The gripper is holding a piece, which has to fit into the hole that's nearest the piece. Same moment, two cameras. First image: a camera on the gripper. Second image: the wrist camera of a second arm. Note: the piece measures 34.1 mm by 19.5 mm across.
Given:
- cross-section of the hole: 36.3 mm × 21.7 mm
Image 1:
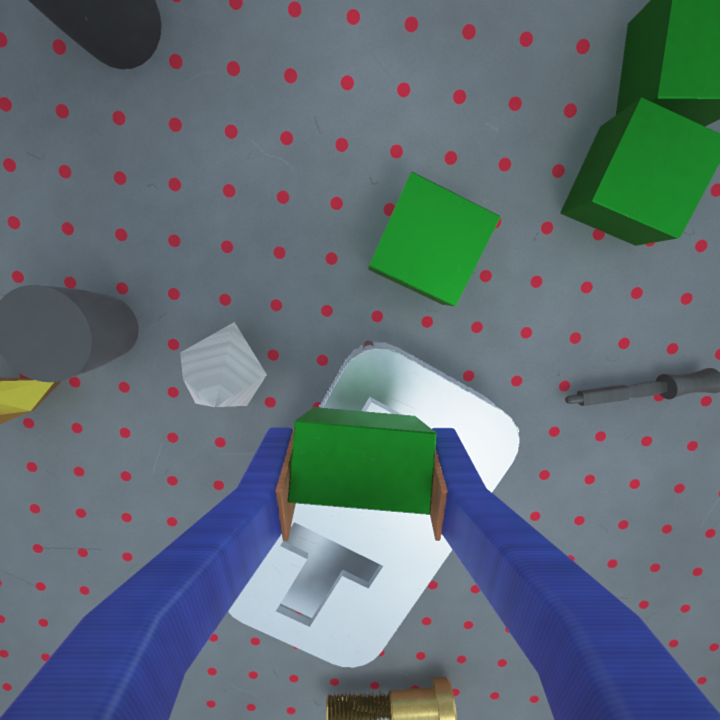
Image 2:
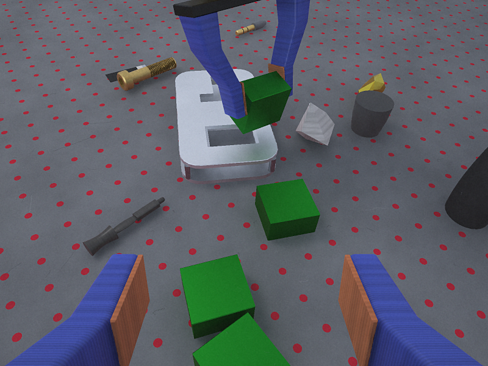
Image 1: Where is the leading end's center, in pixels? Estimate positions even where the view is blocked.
[362, 440]
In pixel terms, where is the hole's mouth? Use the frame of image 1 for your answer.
[398, 449]
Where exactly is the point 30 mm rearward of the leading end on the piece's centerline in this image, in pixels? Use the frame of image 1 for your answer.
[362, 463]
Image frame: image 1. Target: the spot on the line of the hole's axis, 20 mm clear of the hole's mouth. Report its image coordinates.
[405, 476]
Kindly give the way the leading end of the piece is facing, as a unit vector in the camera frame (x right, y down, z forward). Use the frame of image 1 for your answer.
[0.00, 0.04, 1.00]
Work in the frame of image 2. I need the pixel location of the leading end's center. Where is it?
[254, 118]
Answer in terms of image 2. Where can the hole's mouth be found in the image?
[231, 134]
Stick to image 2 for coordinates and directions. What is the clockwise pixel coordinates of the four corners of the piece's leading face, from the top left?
[229, 116], [265, 104], [279, 121], [243, 134]
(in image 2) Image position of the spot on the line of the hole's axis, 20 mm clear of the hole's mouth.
[231, 113]
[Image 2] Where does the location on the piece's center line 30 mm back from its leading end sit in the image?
[263, 89]
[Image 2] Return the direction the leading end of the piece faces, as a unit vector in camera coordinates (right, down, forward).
[-0.18, 0.54, 0.82]
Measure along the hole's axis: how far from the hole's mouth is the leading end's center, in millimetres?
16 mm
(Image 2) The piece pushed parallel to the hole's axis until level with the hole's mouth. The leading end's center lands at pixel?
[253, 134]
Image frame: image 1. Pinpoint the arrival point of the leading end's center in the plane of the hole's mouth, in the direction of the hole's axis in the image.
[361, 423]
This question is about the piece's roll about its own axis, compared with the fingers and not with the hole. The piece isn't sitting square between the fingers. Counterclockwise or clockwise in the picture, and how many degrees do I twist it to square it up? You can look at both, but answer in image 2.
Counterclockwise, 4.8°
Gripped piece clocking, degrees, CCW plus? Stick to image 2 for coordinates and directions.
-4.8°
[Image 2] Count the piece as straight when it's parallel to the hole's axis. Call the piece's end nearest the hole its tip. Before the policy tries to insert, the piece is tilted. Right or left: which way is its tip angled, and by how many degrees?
Left, 8.4 degrees
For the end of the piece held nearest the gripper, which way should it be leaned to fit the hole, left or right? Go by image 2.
left
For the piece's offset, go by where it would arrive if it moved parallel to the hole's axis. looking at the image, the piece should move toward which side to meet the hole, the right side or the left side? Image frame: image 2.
the left side
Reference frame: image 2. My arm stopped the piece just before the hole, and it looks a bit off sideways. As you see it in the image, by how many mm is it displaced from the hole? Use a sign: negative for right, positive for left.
-18 mm
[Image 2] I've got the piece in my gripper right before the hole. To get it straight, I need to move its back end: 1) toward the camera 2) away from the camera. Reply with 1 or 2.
2
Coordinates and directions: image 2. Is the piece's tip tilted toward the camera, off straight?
No.
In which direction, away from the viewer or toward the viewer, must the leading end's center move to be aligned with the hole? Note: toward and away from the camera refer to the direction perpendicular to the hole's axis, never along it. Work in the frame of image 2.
toward
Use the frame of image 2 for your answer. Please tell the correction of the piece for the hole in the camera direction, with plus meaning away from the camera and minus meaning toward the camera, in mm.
-1 mm
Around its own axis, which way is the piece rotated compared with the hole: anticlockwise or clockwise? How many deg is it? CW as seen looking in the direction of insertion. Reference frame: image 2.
anticlockwise, 24.5 deg
